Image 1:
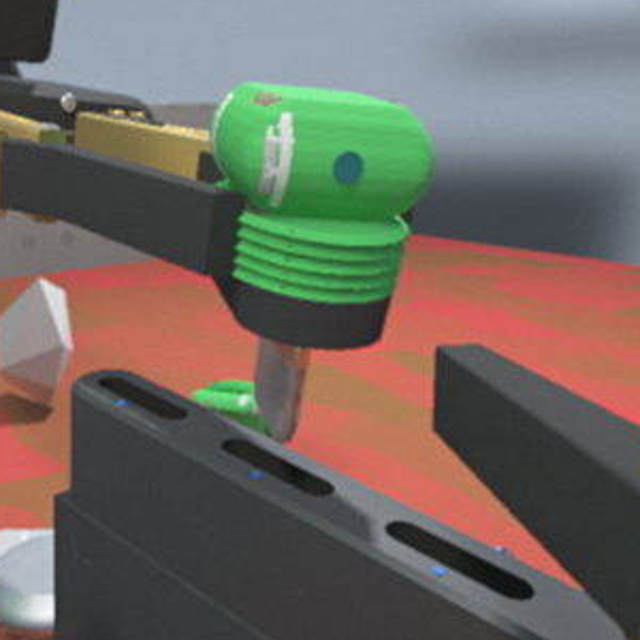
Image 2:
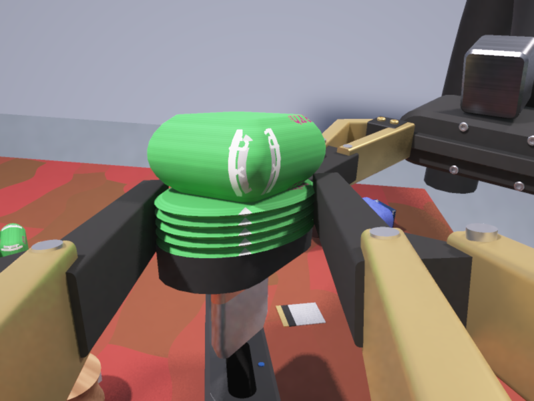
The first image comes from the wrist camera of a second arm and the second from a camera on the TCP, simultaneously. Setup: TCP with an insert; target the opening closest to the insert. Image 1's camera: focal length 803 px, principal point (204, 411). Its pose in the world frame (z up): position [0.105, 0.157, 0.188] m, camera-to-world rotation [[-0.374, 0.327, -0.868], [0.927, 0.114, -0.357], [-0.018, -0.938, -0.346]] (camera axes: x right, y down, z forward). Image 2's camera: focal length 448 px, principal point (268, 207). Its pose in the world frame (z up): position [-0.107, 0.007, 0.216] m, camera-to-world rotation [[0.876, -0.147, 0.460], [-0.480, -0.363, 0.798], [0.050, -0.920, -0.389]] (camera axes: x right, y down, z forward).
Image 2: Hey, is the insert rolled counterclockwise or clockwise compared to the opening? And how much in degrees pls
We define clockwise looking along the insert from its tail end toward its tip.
Clockwise, 37°
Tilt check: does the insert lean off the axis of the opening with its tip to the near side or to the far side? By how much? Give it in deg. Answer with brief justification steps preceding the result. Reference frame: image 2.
If it were straight, the insert would be seen about 59° from end-on
It's seen about 59° from end-on
Its tail end leans 59 - 59 = 0°
Final answer: 0°
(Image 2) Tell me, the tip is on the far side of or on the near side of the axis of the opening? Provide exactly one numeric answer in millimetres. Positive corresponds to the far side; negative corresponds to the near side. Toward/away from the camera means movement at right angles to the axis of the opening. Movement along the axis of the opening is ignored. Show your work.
Image 2: tip at (241, 339), opening at (239, 366)
Image 1: tip at (271, 418), opening at (275, 465)
Let g be the gap along the axis, d the offset away from image 2's camera, and s the offset to the right in image 2
s ≈ 0.5 mm
In image 2 it looks 7.7 mm out along the axis: 0.82 g + 0.57 d = 7.7
In image 1 it looks 10.4 mm out along the axis: 0.88 g - 0.31 d - 0.37 s = 10.4
Solving: g = 11.1 mm, d = -2.5 mm
Final answer: -2.5
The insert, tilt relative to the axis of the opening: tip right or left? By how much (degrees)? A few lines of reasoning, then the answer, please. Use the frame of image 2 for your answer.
Tip at (241, 339)
50 mm back along its center line: (242, 181)
If it were straight, that would be at (244, 181)
The difference has a component of 1.9 px left
At about 3.55 px/mm, that's 1.9 / 3.55 = 0.5 mm
Its tail end leans asin(0.5 / 50) = 1° that way, so its tip points right
Final answer: Right, 1°
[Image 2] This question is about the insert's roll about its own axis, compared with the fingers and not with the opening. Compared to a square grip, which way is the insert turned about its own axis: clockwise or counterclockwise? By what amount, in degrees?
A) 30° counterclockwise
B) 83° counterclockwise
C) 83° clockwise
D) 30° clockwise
D
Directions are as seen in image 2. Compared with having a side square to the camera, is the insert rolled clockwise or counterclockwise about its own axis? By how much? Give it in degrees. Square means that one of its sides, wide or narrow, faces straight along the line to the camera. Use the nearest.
Clockwise, 33°
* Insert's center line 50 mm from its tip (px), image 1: (305, 193)
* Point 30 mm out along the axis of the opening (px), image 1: (292, 343)
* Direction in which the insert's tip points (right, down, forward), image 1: [-0.10, 0.90, 0.43]
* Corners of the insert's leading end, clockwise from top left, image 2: (214, 355), (254, 322), (265, 325), (226, 359)
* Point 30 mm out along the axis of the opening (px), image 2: (241, 280)
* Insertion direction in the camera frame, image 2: [-0.03, 0.97, 0.26]
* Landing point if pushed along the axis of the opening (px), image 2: (240, 371)
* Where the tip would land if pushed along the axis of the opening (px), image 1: (266, 461)
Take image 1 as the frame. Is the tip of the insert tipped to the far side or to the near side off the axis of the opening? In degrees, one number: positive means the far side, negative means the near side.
0
